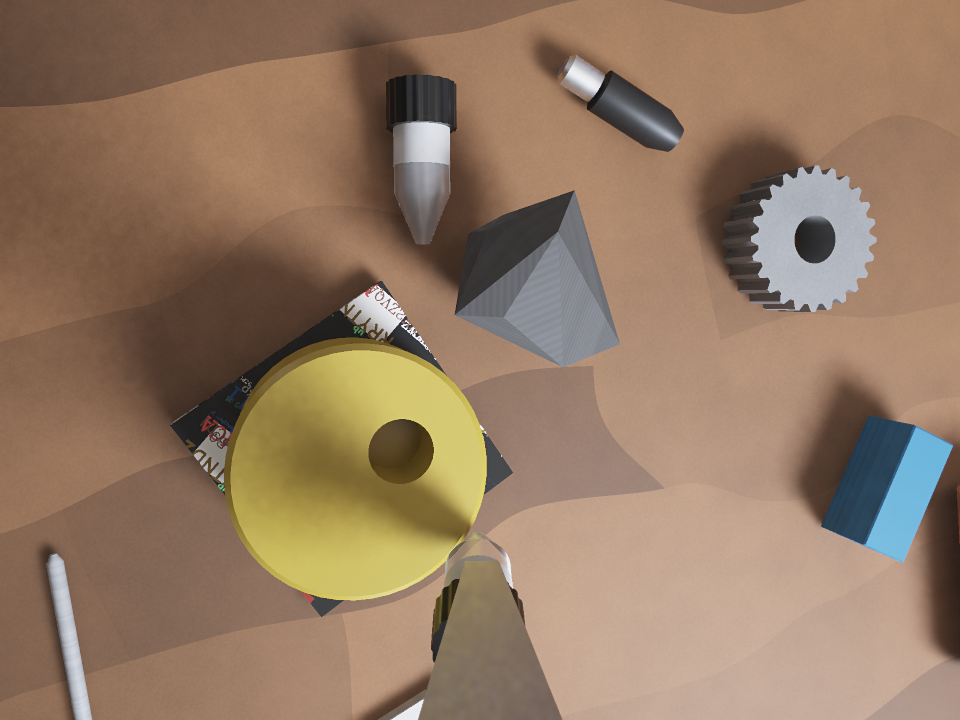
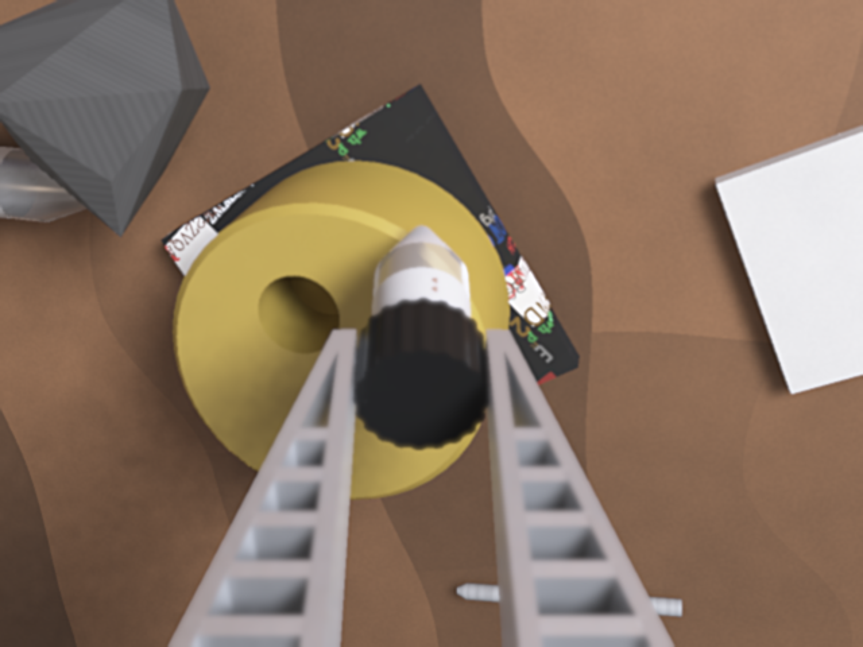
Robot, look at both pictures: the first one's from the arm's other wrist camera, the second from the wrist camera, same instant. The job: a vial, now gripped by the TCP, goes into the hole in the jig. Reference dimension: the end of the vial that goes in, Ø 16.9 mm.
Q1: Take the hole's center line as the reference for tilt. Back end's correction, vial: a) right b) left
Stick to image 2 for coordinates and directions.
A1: b
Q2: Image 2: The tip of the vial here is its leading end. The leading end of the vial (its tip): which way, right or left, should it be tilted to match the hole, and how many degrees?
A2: Right, 11°
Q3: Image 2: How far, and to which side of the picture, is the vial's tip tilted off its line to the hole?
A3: 11° to the left
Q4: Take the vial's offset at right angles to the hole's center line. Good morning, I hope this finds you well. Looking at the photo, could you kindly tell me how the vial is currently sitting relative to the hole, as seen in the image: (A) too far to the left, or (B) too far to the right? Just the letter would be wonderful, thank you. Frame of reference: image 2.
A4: B
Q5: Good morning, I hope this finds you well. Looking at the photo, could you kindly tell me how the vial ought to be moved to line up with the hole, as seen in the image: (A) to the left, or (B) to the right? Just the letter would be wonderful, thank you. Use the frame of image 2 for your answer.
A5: A
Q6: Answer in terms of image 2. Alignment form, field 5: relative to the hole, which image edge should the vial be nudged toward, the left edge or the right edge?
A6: Left edge
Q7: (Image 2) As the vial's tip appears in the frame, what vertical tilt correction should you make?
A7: Tip tilted down
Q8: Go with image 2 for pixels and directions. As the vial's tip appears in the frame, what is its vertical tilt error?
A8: Tip tilted up
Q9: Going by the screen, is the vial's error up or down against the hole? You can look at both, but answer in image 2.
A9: The error is up on the screen.
